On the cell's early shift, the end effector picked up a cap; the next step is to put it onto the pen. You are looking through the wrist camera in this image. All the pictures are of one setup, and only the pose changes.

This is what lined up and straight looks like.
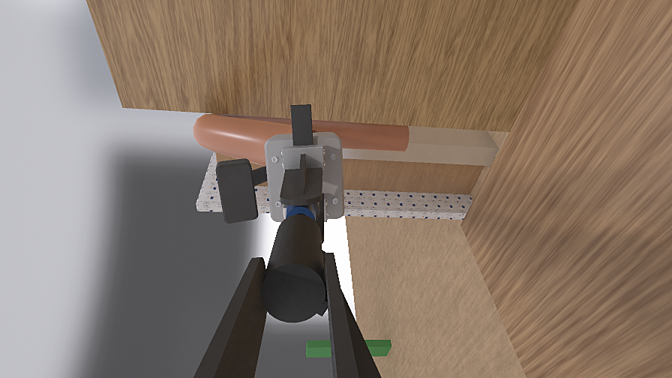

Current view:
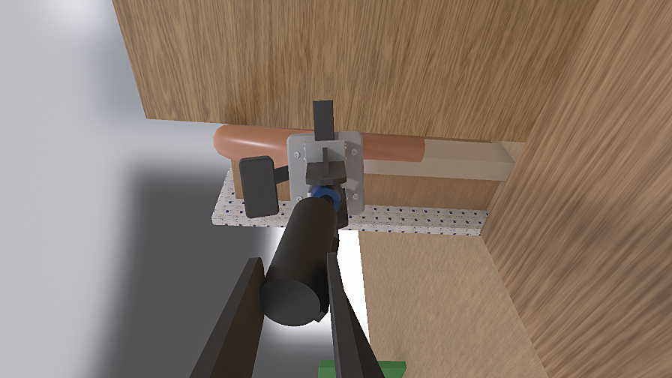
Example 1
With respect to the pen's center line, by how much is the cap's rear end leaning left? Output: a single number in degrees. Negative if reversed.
7.7
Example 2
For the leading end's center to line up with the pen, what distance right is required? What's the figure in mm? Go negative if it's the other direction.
4.5
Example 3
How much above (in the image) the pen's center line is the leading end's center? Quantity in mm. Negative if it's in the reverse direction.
-0.6
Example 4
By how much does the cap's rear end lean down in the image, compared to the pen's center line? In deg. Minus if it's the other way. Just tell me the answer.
17.5
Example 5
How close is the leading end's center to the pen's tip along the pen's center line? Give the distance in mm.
Unclear when looking along the axis: about 11 to 27 mm. A look from the side would settle it.

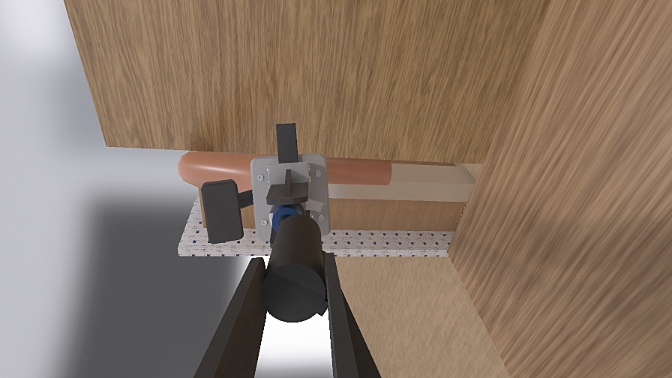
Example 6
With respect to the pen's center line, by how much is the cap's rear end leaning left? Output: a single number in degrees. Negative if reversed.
2.6
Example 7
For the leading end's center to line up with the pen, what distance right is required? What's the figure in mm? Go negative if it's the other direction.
-5.5
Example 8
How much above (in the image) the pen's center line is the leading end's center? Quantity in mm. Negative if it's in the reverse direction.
-1.8
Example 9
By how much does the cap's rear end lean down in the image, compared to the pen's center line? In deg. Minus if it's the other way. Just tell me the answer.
7.4
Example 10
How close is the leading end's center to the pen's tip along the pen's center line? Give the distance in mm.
Unclear when looking along the axis: about 7 to 23 mm. A look from the side would settle it.

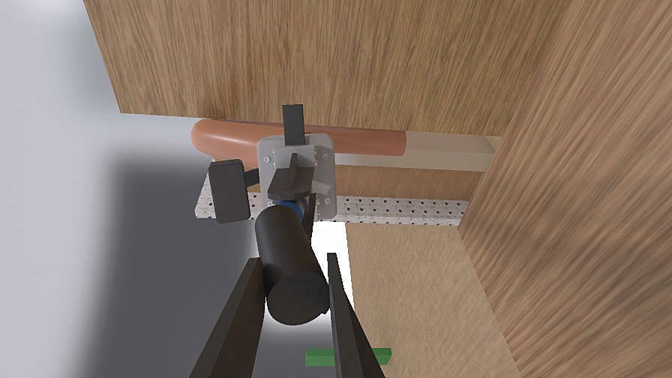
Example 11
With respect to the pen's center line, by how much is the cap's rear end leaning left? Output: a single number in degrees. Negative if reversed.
-15.0
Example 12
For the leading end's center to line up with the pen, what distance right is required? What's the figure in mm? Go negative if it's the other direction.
3.3
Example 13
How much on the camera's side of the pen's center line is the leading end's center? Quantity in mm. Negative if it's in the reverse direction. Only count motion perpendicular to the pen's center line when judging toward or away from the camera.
1.6
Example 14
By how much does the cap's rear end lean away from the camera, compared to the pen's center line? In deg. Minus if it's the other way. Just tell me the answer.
5.9
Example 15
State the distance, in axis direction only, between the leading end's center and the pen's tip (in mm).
10.7 mm

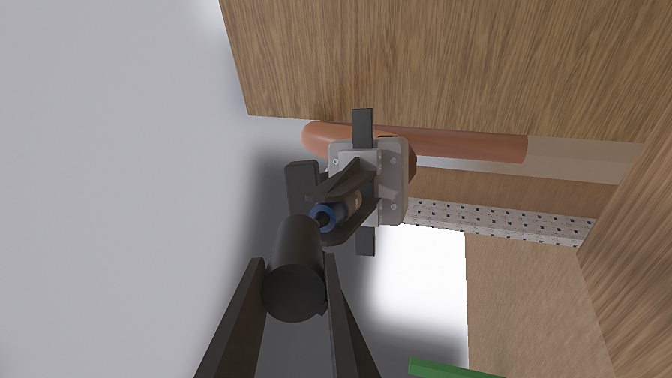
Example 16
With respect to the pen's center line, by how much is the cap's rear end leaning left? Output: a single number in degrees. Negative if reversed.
-20.1
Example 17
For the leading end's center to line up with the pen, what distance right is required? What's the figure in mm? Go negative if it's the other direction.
2.0
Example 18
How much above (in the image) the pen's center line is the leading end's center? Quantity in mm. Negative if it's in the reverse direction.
-0.4
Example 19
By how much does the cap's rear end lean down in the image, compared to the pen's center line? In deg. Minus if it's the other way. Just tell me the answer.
1.5
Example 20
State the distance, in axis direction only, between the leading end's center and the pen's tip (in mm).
14.7 mm

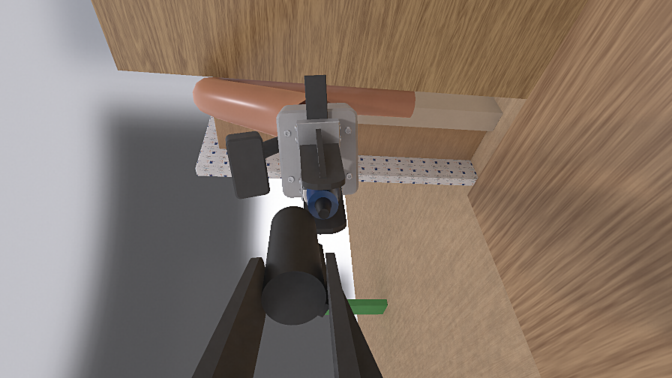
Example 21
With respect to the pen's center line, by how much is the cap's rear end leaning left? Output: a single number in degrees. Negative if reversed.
-2.7
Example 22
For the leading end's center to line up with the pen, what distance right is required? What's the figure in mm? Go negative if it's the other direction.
12.9
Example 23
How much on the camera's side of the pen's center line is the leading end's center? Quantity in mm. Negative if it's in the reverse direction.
-3.5
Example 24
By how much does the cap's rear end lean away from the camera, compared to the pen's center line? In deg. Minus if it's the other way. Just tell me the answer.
0.8
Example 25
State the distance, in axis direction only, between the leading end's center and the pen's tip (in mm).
4.5 mm
